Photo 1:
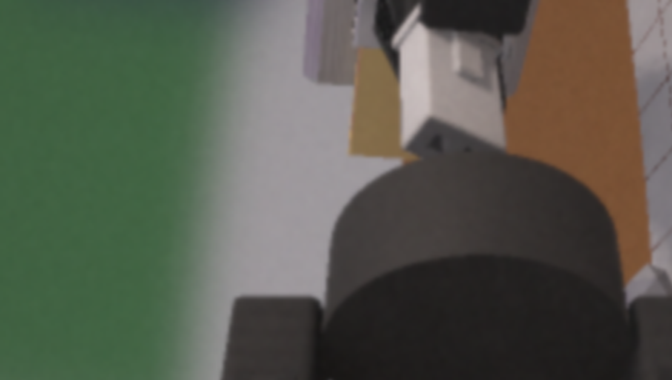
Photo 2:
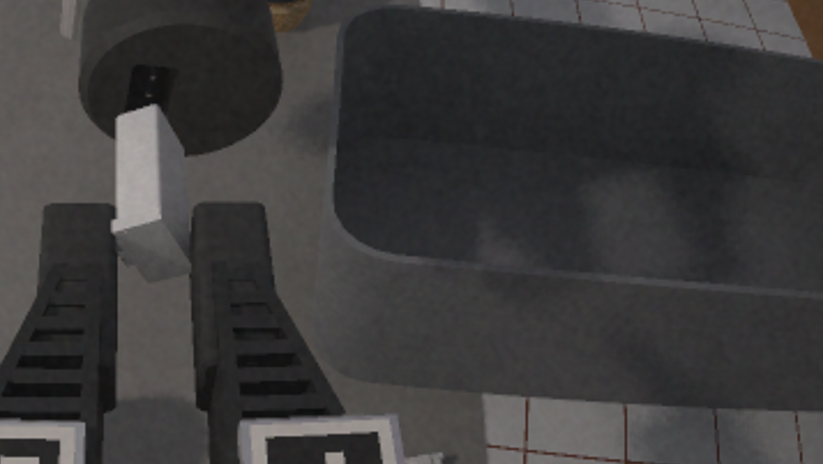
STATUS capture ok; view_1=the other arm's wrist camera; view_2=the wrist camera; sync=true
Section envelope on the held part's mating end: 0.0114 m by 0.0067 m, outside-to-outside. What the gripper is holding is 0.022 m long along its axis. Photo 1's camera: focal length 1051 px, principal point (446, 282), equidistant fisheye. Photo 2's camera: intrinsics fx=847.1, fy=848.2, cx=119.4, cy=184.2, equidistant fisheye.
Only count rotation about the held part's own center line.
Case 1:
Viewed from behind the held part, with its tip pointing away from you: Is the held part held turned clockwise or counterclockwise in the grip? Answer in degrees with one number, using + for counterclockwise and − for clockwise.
24
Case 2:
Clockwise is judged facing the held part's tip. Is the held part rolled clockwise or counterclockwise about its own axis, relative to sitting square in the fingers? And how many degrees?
Clockwise, 24°
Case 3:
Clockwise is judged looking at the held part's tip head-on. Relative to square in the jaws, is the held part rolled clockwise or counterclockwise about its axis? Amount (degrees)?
Clockwise, 24°
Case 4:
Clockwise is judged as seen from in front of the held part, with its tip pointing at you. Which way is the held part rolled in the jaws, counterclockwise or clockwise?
Clockwise
